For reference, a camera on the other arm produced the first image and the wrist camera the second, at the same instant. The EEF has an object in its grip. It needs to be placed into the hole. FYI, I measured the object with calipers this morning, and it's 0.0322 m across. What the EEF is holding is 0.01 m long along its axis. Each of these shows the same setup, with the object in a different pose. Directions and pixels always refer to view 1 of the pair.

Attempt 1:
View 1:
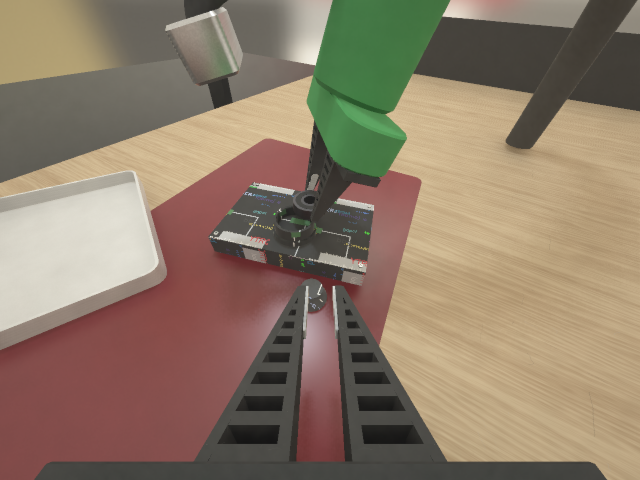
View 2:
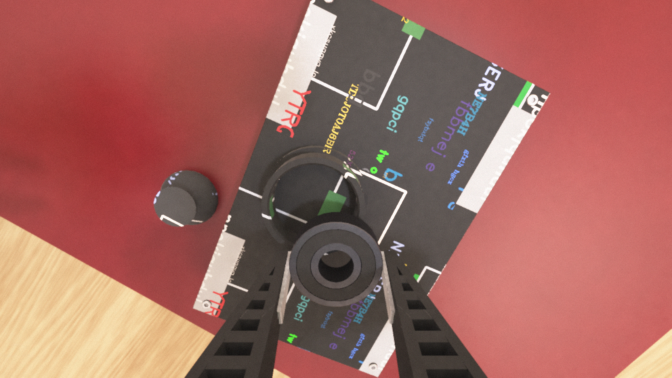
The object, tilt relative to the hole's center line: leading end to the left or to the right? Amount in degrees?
0.0°
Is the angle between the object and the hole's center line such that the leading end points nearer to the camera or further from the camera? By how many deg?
0.0°
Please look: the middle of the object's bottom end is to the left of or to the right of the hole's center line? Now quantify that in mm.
right, 15.1 mm
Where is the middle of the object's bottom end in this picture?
[310, 208]
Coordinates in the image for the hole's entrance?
[294, 218]

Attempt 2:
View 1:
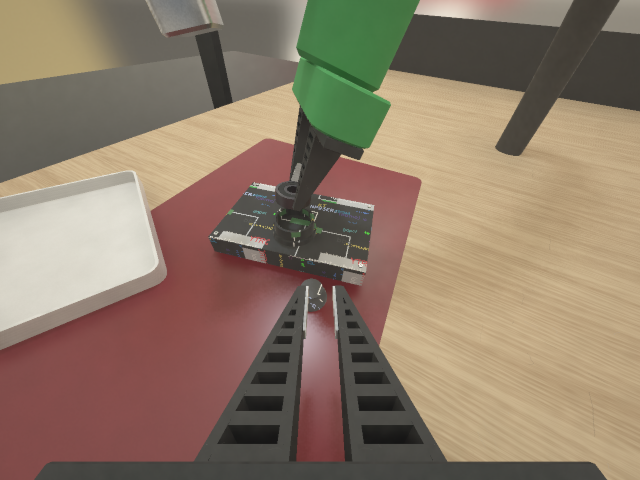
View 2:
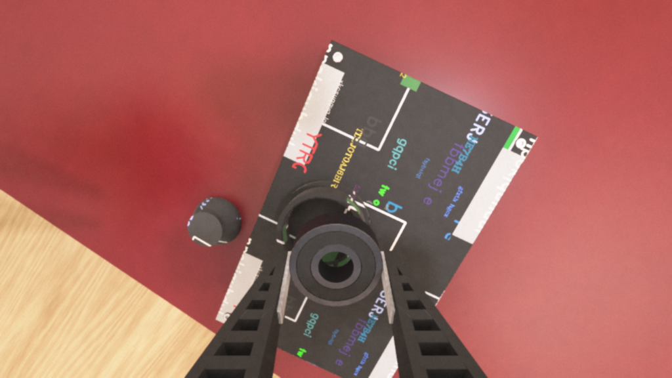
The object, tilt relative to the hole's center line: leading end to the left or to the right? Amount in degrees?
left, 5.5°
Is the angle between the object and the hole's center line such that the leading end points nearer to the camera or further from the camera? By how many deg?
nearer, 5.3°
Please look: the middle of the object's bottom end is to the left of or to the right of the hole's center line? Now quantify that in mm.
left, 0.3 mm
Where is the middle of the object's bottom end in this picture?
[293, 199]
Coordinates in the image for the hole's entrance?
[294, 218]

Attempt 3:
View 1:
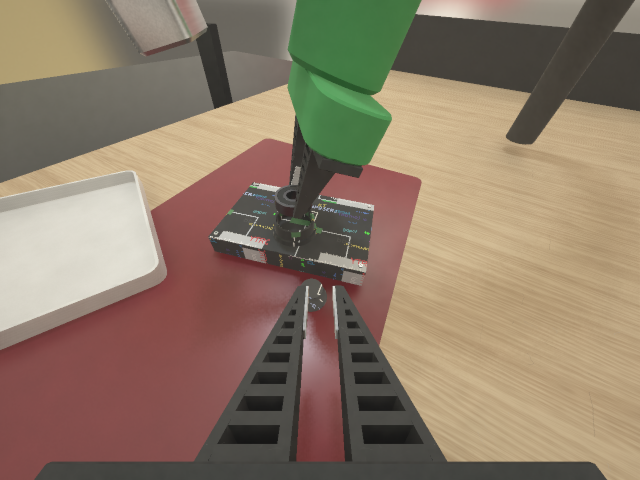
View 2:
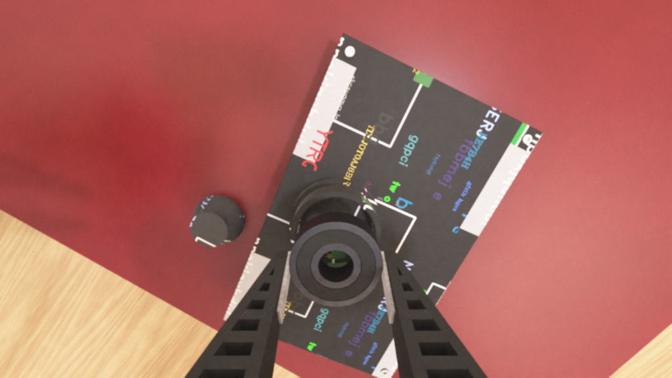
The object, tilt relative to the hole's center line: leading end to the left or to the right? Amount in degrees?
left, 0.1°
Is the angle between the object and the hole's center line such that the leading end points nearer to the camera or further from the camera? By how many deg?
further, 0.1°
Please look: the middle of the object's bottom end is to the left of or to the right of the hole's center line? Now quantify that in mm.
0.0 mm
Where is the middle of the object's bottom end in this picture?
[293, 204]
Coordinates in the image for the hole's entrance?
[294, 218]
